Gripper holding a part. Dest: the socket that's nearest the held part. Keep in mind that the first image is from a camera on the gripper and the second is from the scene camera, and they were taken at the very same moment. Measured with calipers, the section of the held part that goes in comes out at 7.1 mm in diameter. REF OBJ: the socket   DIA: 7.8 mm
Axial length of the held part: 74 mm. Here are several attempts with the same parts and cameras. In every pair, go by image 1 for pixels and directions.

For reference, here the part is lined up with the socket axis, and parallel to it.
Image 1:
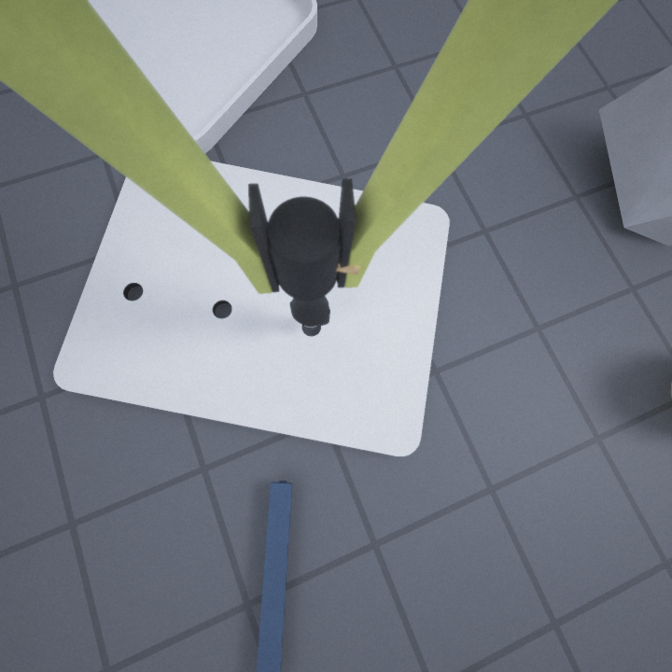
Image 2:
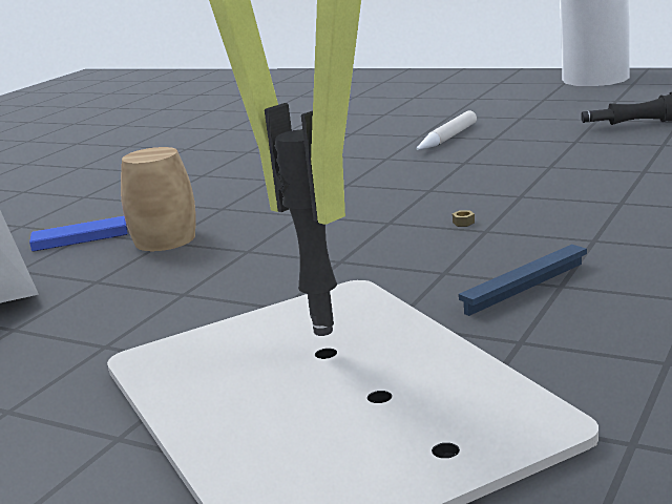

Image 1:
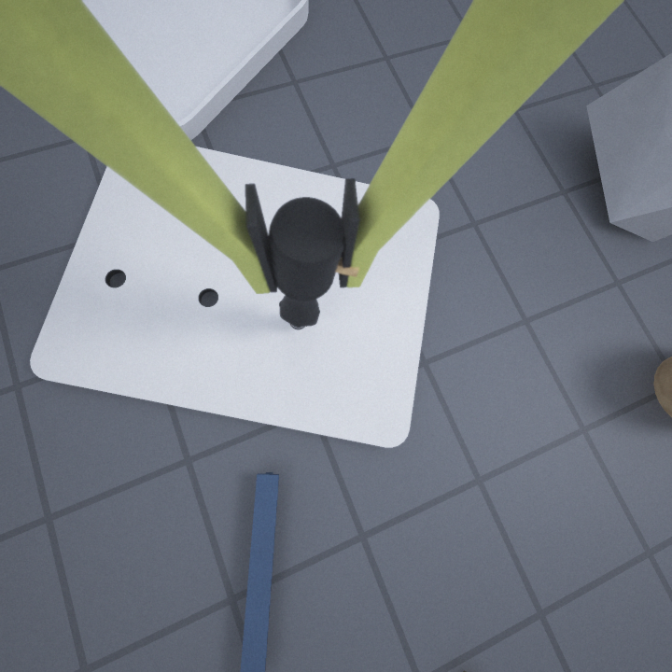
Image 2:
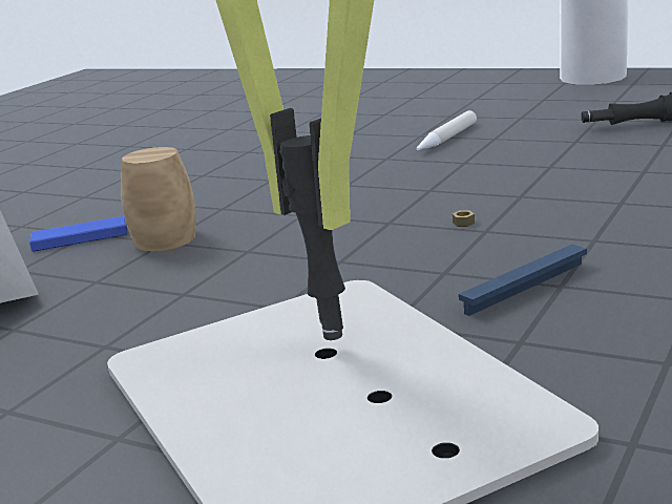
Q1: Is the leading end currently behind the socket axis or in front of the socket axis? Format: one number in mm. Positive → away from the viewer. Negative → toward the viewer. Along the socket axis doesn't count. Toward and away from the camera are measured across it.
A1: -3.7

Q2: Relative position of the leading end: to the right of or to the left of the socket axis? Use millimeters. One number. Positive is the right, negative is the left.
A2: -0.8

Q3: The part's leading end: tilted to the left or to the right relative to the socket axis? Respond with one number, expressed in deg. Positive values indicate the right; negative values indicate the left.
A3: -2.7
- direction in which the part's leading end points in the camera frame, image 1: [-0.13, 0.24, 0.96]

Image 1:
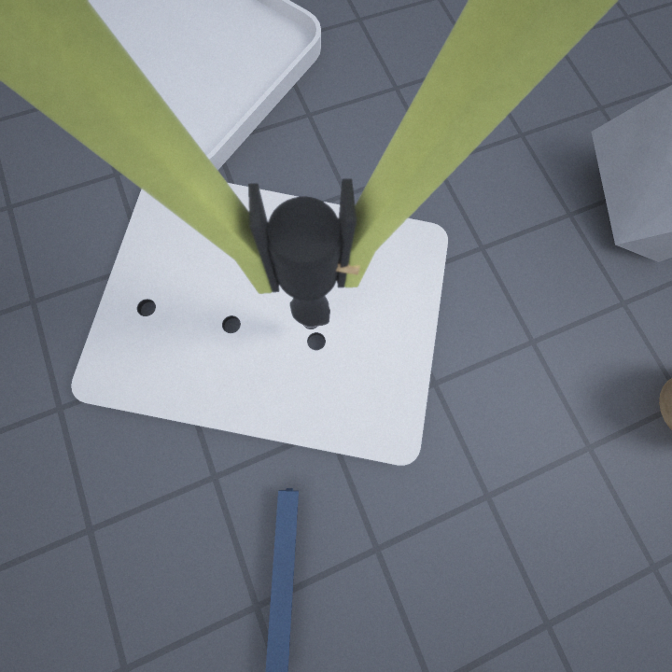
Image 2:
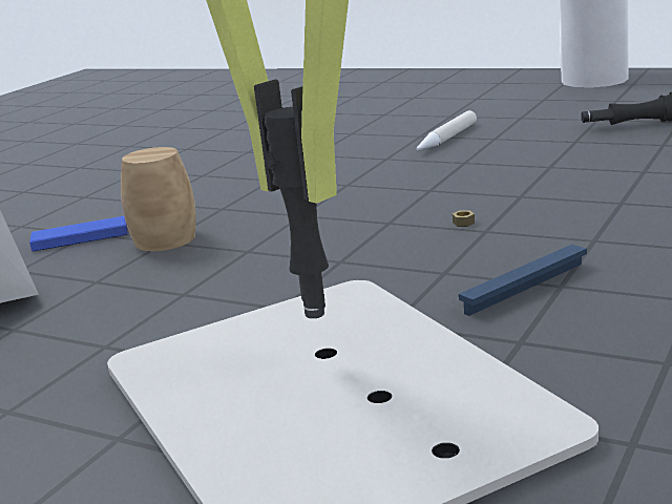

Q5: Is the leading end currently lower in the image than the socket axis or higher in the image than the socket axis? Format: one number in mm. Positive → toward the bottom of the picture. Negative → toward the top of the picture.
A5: -4.2

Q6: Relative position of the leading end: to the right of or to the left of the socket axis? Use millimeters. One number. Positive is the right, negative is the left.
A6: -2.1

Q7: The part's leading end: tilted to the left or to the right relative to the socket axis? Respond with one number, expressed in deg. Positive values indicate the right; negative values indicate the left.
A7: 0.0
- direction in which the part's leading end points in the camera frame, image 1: [-0.04, 0.24, 0.97]

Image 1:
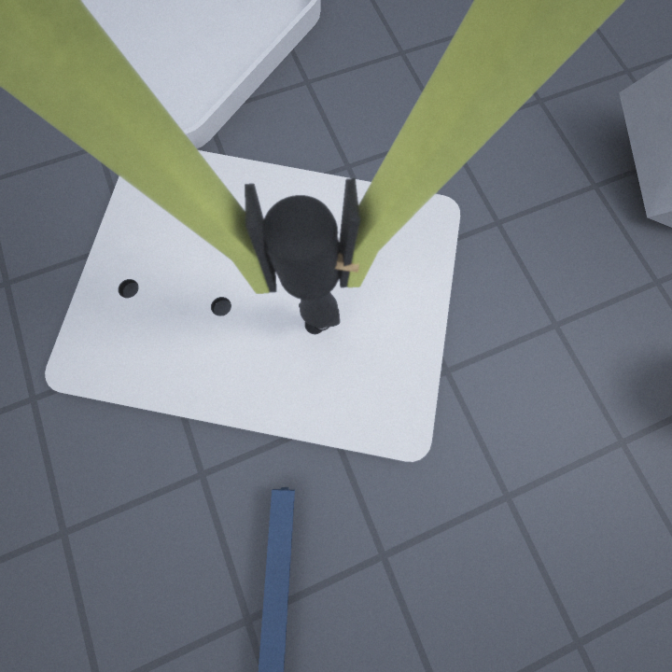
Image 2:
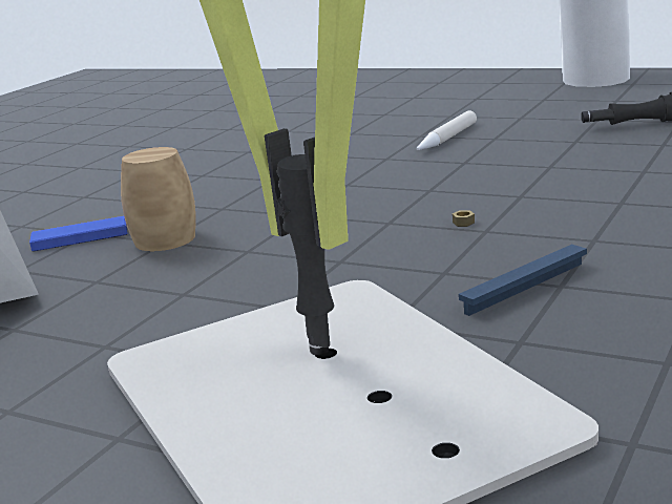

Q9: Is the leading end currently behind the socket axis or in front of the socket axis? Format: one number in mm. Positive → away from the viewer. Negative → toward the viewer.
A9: 0.4

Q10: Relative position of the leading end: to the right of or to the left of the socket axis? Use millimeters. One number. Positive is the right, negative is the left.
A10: 3.1

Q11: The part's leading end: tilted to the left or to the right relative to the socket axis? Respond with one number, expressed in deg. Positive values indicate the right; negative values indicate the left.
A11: 3.5
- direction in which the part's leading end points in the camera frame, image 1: [0.04, 0.25, 0.97]

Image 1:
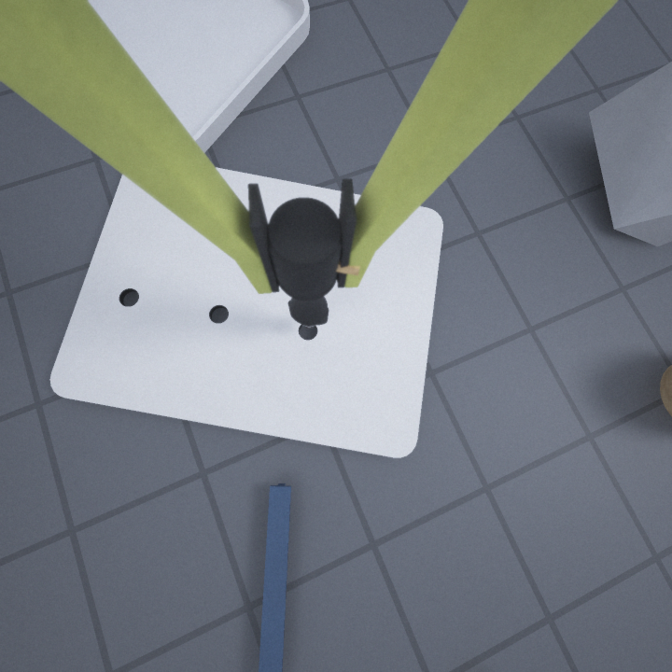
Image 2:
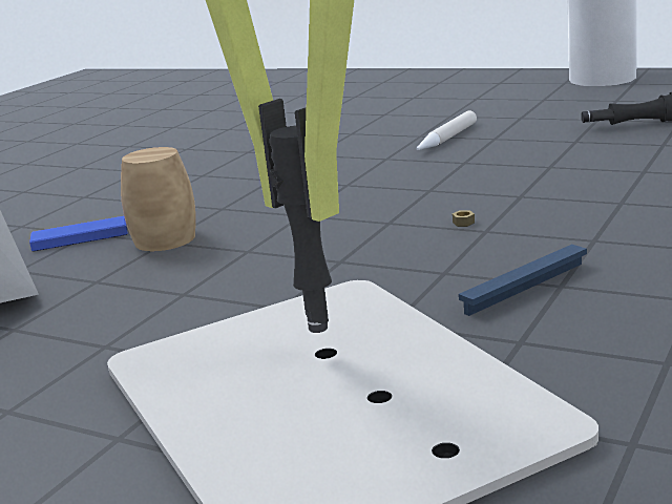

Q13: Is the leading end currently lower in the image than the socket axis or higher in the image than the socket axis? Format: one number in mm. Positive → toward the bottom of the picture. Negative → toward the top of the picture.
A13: -1.6

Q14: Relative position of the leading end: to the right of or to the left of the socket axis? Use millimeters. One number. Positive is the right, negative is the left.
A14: 0.6

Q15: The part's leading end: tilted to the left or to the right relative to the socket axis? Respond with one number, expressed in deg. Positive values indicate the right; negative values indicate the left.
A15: 0.0
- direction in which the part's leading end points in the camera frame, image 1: [-0.06, 0.23, 0.97]

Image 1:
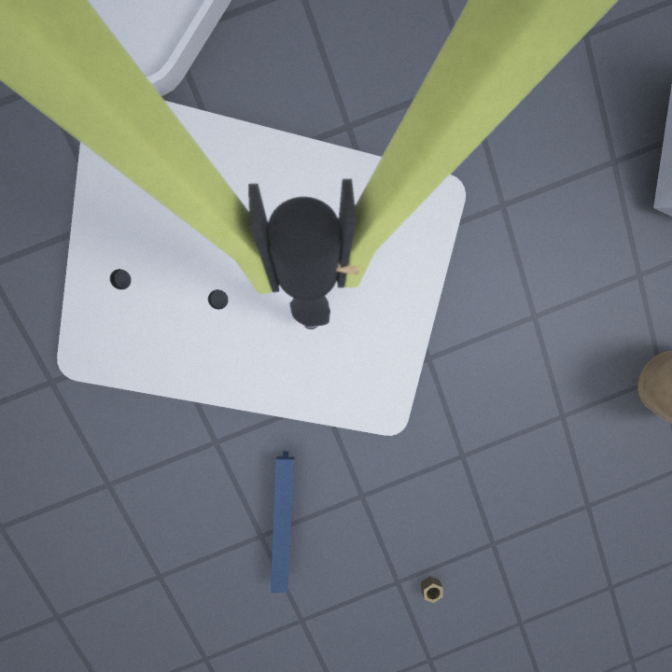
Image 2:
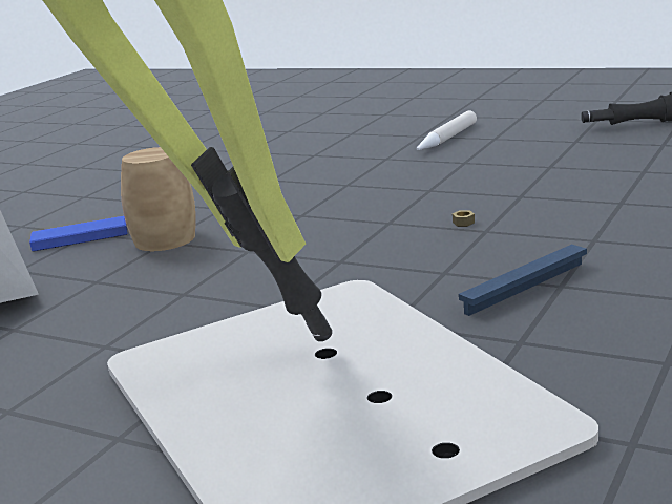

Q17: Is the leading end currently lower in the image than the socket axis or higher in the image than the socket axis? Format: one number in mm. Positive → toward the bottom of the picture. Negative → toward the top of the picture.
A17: 0.1

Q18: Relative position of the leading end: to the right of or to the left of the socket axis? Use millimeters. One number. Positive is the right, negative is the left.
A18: 0.1

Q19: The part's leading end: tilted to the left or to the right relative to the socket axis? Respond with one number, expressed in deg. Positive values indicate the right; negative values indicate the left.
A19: 1.5
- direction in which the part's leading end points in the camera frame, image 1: [-0.04, 0.24, 0.97]
